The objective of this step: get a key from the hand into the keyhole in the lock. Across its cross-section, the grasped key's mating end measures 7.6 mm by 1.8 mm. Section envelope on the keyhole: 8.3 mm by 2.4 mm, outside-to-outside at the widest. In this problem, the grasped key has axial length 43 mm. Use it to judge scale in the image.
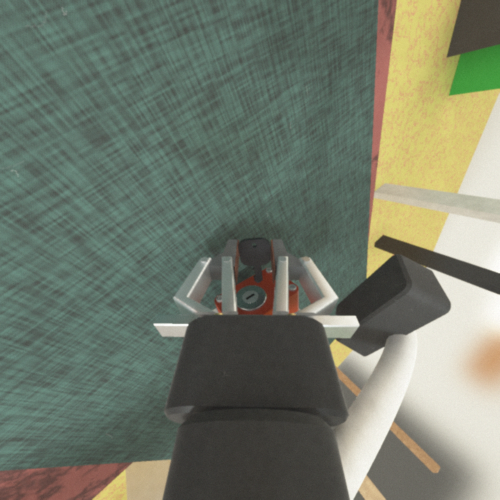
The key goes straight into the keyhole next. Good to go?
No. Twist the key 35.3 degrees anticlockwise, as seen from its tail end. Move the key 9.0 mm to the left and 7.6 mm nearer to the camera. Then push it straight in.
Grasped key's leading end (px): (258, 282)
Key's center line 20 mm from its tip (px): (256, 263)
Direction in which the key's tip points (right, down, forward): [0.11, 0.82, 0.56]
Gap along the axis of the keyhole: 7.3 mm
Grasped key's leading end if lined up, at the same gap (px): (249, 290)
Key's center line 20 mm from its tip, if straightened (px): (255, 263)
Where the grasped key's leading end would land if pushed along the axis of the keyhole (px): (259, 288)
